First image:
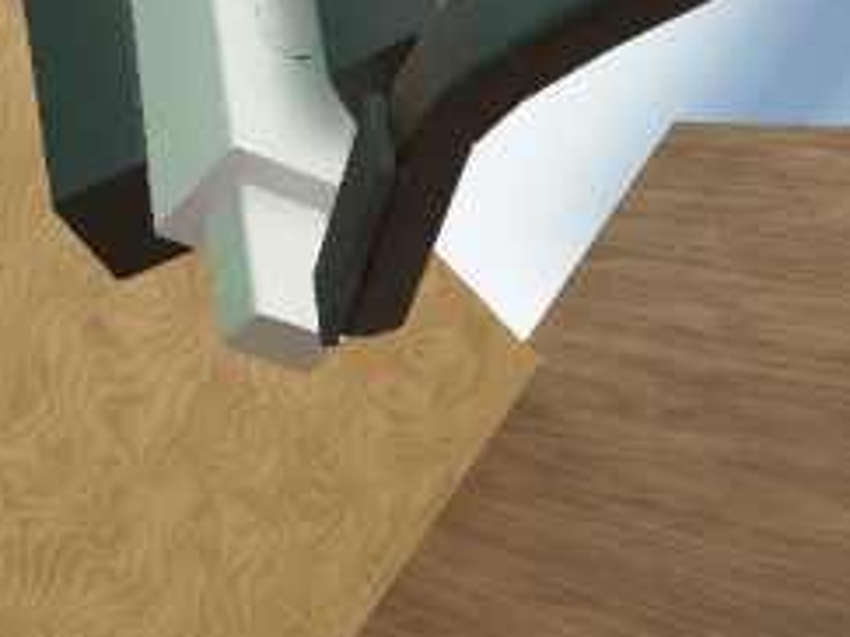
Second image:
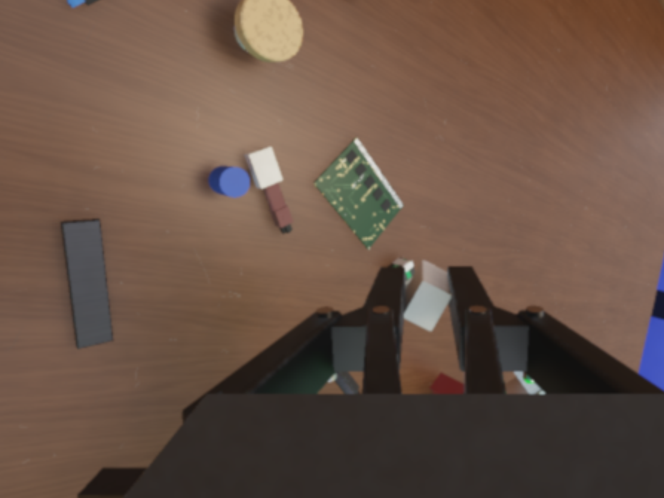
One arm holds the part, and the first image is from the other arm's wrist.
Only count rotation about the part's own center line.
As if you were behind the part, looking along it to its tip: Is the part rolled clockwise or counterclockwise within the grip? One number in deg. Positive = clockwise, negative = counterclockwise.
28
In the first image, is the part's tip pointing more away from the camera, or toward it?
Toward
